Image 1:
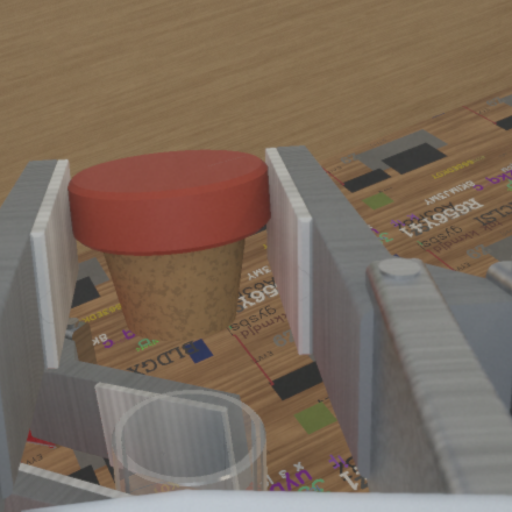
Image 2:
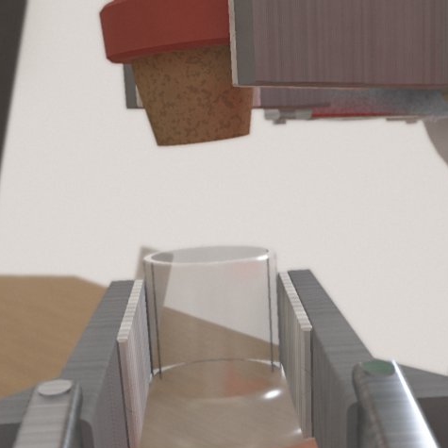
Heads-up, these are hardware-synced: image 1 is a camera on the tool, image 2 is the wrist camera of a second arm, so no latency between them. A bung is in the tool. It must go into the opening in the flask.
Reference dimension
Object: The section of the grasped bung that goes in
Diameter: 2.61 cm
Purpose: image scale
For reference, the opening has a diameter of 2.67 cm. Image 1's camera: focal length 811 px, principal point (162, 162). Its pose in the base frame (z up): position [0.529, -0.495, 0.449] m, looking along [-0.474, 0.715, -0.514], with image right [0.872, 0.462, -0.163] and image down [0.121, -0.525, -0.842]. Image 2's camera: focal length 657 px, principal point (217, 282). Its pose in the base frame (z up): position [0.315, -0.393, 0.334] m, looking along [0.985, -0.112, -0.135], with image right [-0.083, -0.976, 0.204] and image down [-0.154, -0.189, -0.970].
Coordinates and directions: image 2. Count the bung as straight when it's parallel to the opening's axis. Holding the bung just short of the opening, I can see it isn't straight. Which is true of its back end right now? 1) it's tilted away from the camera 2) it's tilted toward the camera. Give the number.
2

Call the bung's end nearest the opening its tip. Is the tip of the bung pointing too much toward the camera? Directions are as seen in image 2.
No

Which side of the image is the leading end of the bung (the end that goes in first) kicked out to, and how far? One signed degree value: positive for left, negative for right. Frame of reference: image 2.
-3.8°

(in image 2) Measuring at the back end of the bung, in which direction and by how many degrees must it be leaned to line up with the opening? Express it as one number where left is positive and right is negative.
-3.8°
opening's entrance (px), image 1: (188, 432)
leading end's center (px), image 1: (181, 318)
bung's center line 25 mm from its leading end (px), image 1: (168, 189)
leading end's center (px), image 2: (203, 139)
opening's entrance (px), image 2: (209, 253)
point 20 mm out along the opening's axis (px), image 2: (204, 164)
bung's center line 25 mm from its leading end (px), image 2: (188, 18)
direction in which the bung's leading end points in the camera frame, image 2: [0.12, 0.95, 0.27]
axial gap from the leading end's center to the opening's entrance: 25.3 mm
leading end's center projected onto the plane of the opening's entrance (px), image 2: (210, 253)
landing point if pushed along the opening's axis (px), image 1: (187, 432)

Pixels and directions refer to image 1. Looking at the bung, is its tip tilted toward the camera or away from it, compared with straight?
toward

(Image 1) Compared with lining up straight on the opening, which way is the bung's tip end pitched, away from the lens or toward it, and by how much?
Toward the lens, 6.2°
